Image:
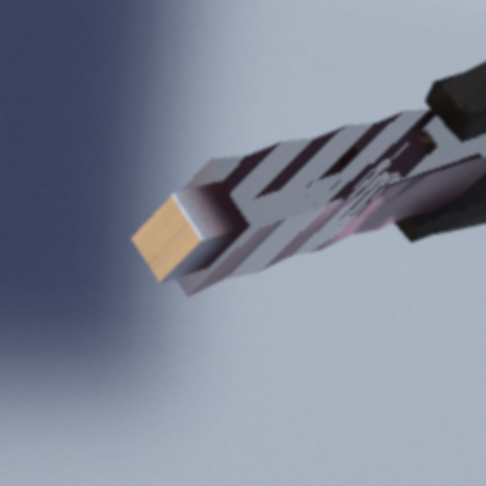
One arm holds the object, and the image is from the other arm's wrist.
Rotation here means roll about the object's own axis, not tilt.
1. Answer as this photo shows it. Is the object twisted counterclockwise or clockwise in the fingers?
clockwise
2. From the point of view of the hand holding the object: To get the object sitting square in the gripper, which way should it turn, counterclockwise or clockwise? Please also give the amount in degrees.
clockwise, 14°
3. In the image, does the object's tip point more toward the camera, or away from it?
toward
